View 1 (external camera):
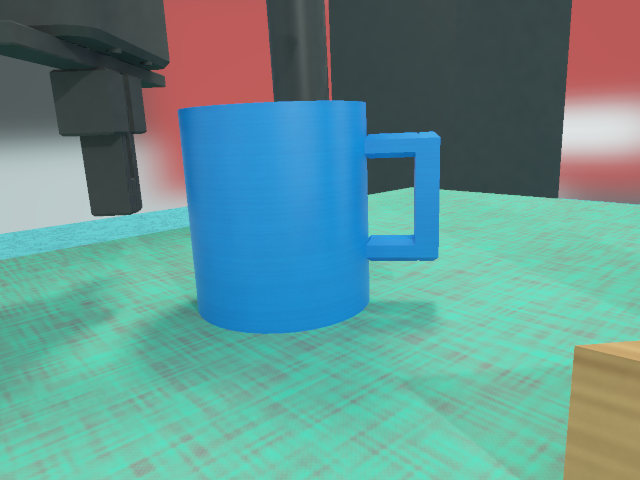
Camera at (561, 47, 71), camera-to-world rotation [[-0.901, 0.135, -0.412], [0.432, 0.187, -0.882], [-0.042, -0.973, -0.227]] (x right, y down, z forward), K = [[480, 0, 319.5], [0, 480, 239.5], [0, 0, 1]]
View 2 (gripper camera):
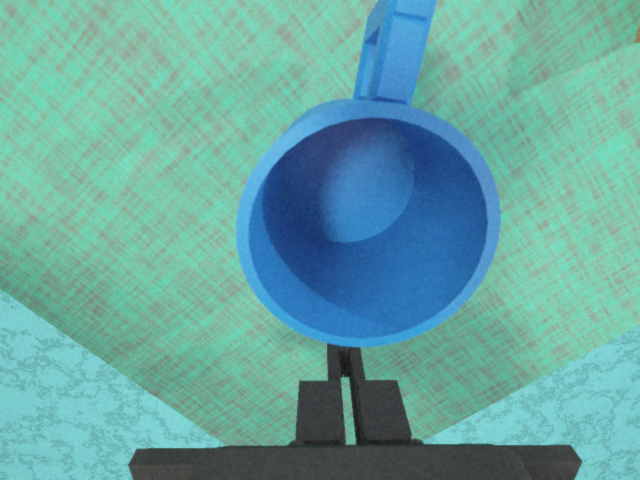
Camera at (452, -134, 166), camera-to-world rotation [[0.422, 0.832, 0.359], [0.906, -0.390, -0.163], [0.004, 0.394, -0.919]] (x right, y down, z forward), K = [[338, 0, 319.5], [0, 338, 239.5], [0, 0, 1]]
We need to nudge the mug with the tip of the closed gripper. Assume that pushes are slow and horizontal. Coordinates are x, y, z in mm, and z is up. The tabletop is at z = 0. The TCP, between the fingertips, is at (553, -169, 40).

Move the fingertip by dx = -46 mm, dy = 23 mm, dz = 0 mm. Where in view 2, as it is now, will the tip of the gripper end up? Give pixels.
(349, 241)

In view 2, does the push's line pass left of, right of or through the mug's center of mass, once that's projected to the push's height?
Through it

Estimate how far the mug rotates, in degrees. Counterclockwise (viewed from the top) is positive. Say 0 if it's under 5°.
0

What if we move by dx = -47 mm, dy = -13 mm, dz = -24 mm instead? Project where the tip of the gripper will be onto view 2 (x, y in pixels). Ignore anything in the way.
(276, 247)

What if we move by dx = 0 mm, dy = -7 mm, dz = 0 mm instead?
(327, 346)
